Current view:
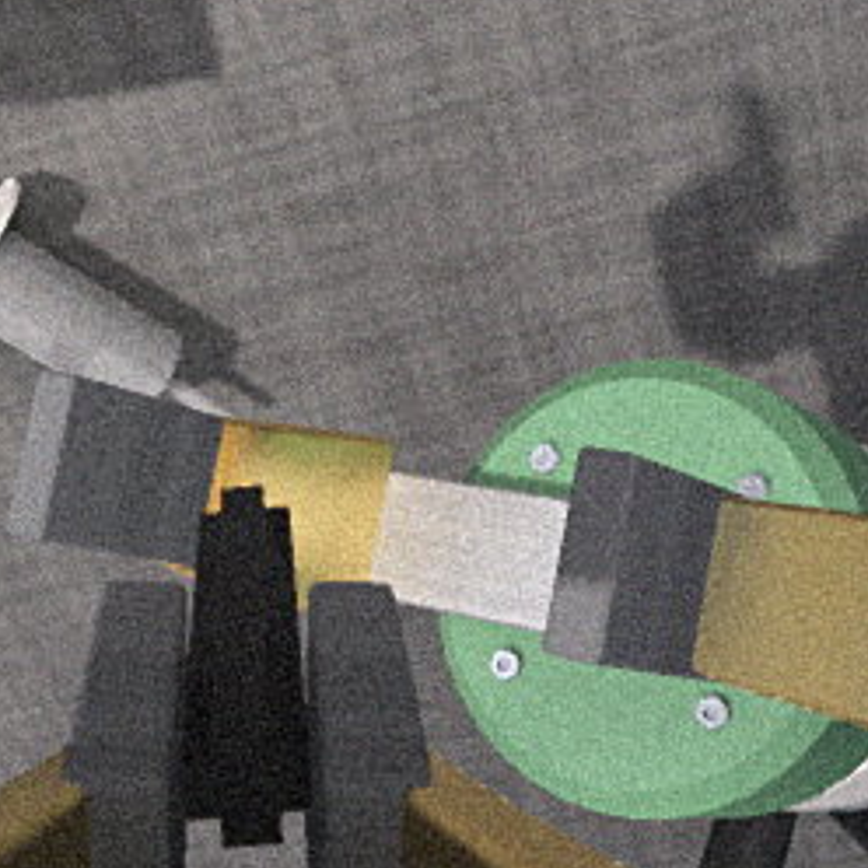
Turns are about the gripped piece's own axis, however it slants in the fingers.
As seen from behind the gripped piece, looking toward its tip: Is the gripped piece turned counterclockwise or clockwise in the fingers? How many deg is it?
counterclockwise, 6°
